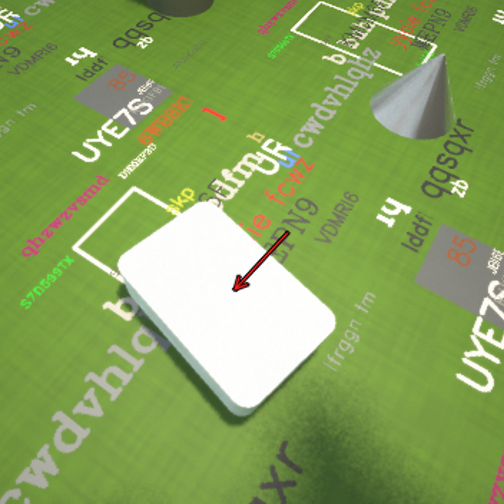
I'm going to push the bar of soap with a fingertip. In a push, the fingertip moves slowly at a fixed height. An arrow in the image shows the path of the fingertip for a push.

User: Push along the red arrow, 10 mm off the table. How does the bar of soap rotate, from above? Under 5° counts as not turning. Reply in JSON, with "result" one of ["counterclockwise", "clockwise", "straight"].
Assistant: {"result": "straight"}
